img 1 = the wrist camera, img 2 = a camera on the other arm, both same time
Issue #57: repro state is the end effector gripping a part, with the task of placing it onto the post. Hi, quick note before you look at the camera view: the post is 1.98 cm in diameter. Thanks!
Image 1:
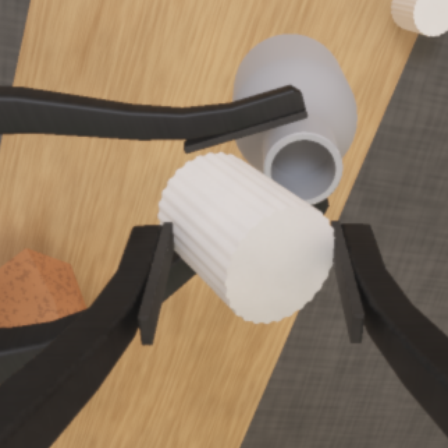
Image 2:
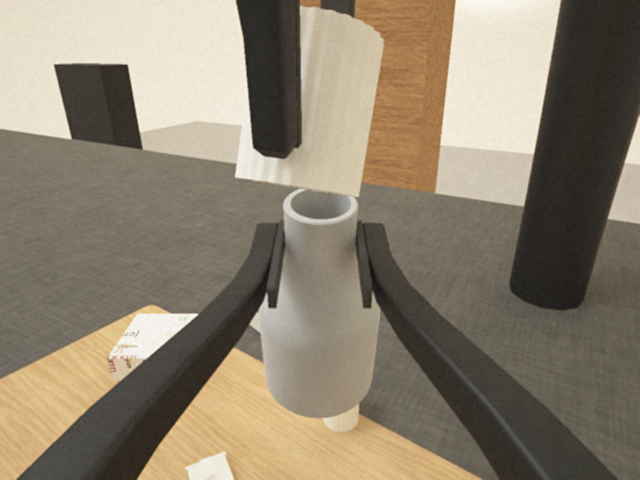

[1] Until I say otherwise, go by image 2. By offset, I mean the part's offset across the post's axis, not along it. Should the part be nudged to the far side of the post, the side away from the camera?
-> Yes

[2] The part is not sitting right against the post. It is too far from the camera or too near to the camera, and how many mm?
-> Too near to the camera, by 22 mm.

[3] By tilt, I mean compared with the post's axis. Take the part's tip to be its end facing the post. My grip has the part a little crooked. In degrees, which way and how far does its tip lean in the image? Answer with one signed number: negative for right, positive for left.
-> 9°

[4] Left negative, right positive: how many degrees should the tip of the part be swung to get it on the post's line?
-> 9°
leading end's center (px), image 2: (297, 187)
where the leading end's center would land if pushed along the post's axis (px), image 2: (299, 252)
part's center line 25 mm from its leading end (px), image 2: (316, 61)
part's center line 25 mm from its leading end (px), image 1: (269, 255)

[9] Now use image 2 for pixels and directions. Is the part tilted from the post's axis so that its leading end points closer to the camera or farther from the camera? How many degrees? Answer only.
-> closer, 30 degrees
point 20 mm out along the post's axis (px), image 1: (309, 207)
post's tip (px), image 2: (320, 202)
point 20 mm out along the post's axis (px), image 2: (321, 130)
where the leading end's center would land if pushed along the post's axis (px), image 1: (213, 175)
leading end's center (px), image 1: (209, 205)
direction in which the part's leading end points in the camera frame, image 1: [-0.53, -0.43, 0.73]
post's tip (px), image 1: (303, 170)
